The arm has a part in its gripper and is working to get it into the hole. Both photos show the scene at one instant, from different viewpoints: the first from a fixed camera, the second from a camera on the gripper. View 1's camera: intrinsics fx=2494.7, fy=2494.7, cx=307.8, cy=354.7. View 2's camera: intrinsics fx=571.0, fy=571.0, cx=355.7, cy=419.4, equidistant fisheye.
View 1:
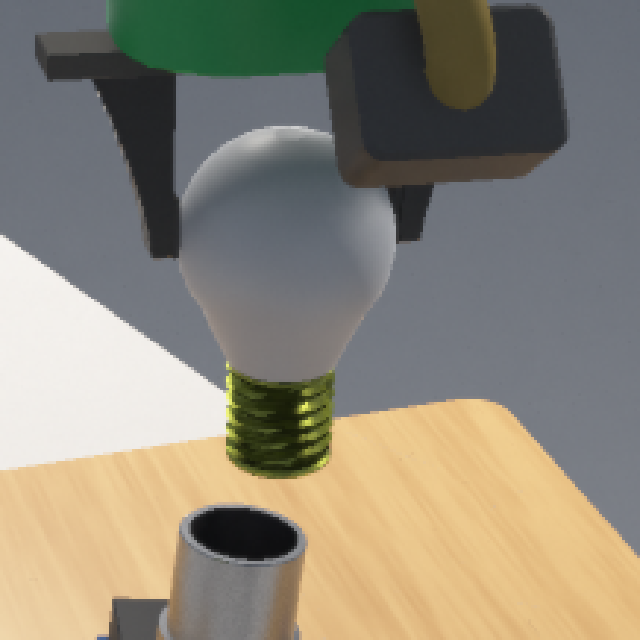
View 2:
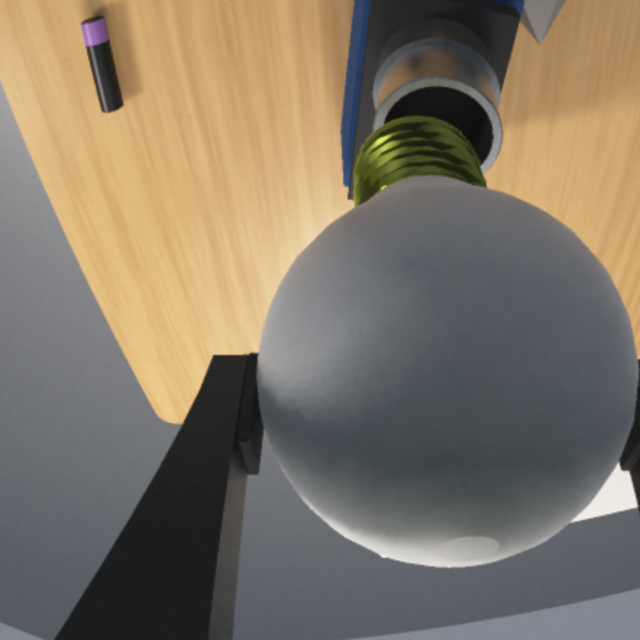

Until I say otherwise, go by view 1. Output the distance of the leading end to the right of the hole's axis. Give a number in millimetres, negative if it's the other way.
5.6
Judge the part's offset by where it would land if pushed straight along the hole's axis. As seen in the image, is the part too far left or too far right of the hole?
Too far right
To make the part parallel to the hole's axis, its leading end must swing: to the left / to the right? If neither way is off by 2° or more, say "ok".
Left
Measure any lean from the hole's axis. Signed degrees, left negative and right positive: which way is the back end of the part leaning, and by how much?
-5.5°
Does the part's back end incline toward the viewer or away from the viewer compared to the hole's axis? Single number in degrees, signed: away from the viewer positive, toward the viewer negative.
-2.2
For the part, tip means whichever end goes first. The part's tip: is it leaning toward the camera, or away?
away
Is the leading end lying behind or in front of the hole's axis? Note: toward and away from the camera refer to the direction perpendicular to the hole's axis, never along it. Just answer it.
In front
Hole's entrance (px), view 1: (243, 533)
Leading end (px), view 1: (278, 455)
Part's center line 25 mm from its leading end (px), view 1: (281, 361)
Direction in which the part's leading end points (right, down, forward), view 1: [-0.04, 0.90, 0.43]
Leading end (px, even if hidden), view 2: (416, 168)
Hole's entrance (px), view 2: (437, 136)
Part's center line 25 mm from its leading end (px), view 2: (427, 236)
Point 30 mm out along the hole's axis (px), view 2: (439, 199)
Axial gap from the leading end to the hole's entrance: 22.7 mm
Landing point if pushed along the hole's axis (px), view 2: (417, 124)
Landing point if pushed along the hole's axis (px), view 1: (266, 538)
